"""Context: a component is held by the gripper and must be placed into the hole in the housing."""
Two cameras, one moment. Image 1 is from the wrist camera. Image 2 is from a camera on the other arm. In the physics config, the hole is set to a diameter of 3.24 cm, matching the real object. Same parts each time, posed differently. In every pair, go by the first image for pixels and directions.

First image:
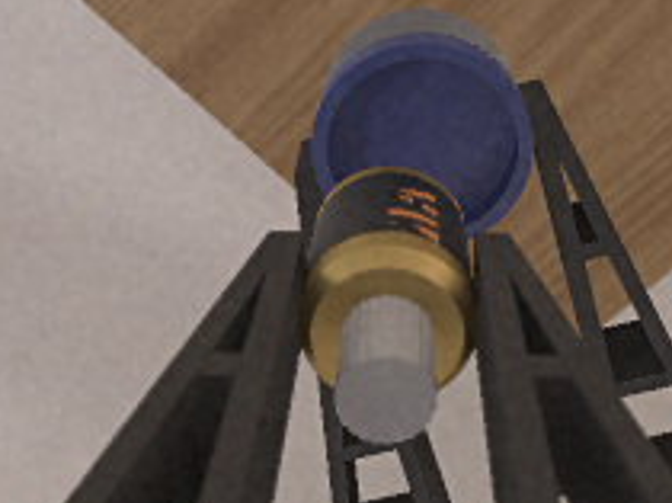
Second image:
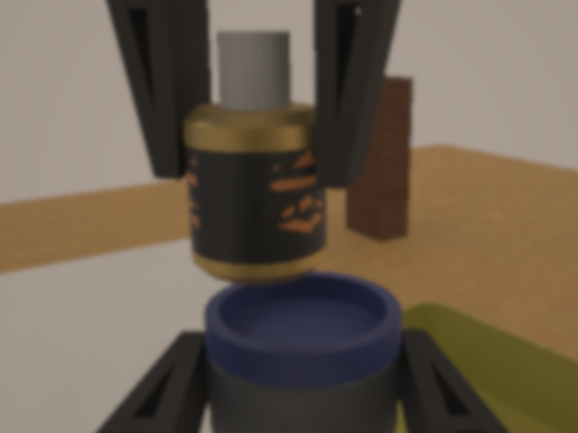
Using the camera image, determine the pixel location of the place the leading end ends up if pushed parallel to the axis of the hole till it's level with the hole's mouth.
(391,197)

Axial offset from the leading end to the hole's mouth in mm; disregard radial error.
11.2 mm

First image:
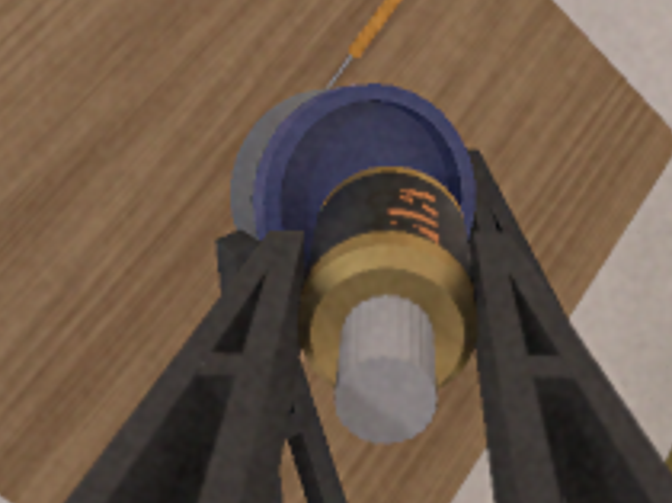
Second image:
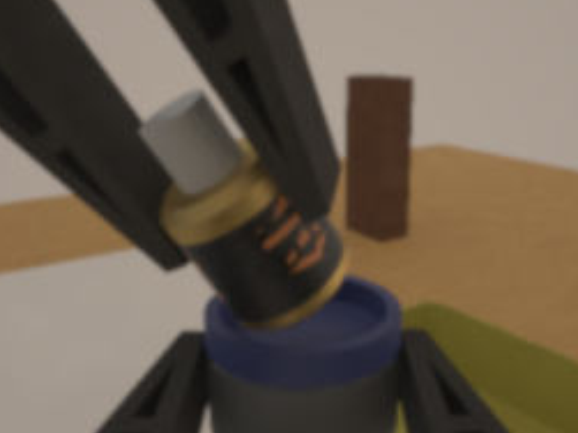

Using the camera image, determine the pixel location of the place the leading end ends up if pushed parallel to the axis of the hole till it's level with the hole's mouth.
(377,225)

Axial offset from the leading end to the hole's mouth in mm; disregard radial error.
5.3 mm

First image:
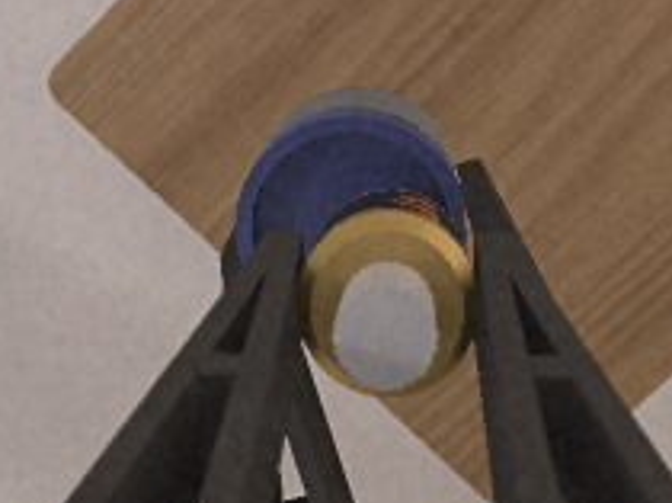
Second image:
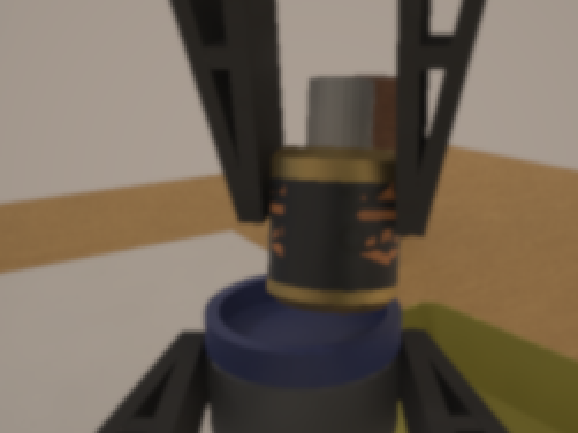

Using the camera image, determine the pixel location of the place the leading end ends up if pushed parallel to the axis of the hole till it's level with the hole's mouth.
(391,252)

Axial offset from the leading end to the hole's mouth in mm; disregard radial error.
3.6 mm

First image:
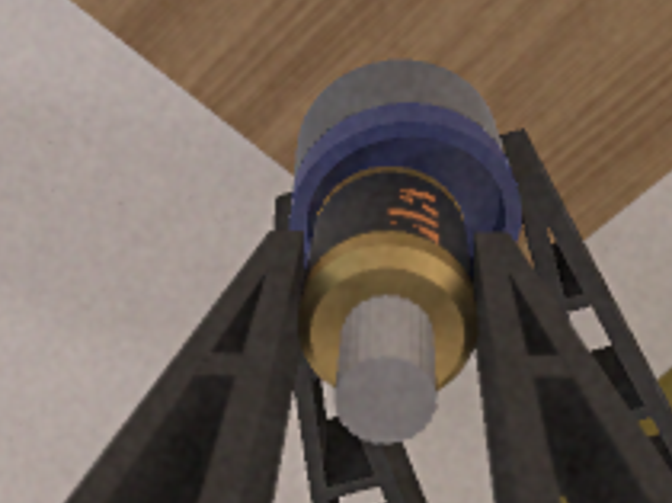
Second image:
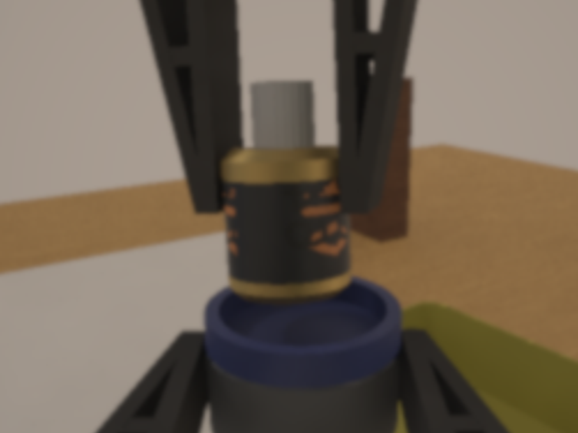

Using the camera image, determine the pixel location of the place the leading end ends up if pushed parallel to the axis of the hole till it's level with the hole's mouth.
(389,219)

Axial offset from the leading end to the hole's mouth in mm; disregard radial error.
2.5 mm

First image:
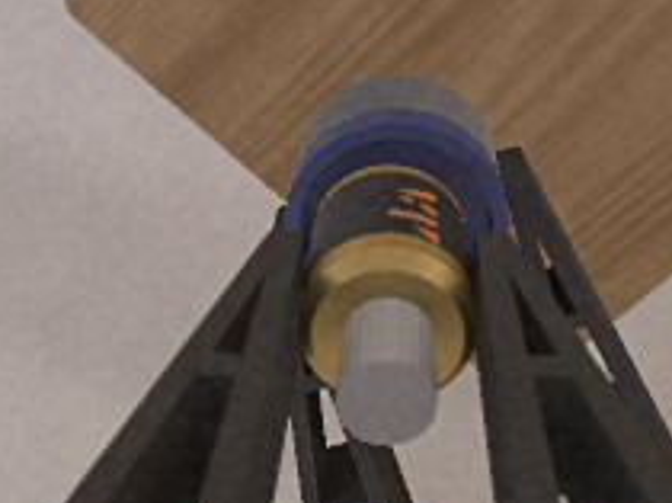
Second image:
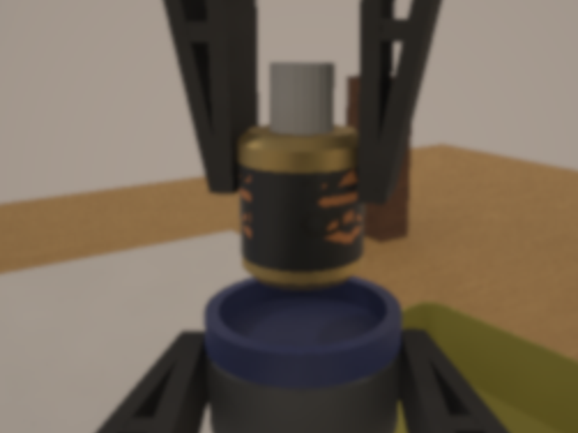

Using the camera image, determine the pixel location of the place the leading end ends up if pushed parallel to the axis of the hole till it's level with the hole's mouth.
(390,209)

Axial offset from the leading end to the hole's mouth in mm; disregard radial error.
5.8 mm
